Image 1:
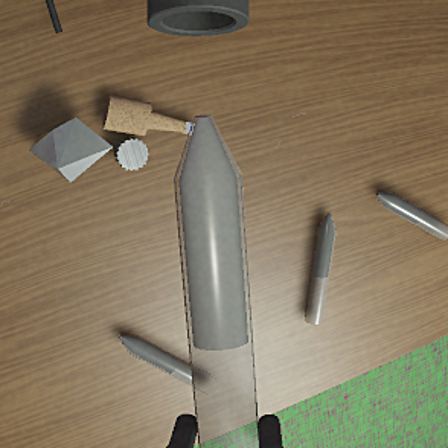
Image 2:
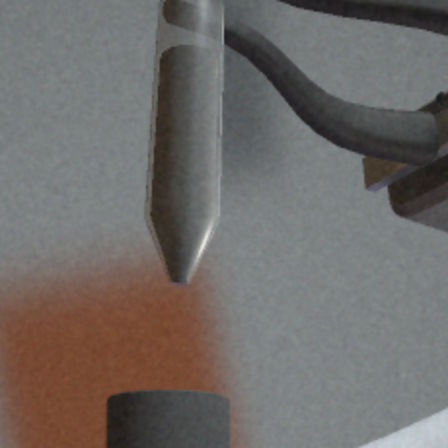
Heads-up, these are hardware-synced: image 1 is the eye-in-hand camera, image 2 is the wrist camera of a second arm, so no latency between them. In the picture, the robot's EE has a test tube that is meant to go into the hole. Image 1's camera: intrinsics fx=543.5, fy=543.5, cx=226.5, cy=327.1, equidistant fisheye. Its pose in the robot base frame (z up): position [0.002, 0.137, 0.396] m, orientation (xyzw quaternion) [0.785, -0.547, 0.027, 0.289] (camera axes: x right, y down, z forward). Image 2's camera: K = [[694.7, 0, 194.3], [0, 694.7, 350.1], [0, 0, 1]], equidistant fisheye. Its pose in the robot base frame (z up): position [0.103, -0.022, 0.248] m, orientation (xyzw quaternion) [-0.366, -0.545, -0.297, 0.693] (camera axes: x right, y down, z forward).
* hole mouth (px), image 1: (198,22)
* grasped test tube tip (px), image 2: (179,284)
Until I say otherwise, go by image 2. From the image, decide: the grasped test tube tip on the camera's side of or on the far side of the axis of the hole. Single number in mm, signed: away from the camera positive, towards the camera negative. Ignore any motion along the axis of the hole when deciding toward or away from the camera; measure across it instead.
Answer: -0.2
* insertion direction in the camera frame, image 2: [0.00, 0.97, -0.22]
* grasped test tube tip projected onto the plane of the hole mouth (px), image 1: (202,20)
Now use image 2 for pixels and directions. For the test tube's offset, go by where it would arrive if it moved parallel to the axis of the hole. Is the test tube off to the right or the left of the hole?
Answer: It's off to the right.
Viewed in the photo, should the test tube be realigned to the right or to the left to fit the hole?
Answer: Left
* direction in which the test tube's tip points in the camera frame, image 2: [-0.03, 0.99, -0.17]
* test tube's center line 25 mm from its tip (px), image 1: (210,217)
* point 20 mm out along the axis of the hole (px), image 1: (198,98)
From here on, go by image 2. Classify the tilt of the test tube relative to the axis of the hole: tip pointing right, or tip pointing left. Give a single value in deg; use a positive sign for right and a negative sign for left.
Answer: -2
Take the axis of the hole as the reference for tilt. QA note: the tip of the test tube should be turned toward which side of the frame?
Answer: Right
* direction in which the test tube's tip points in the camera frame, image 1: [-0.07, -0.97, -0.24]
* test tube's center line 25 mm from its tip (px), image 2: (183,177)
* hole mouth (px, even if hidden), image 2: (168,399)
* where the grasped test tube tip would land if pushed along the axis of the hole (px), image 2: (178,399)
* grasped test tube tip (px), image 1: (203,116)
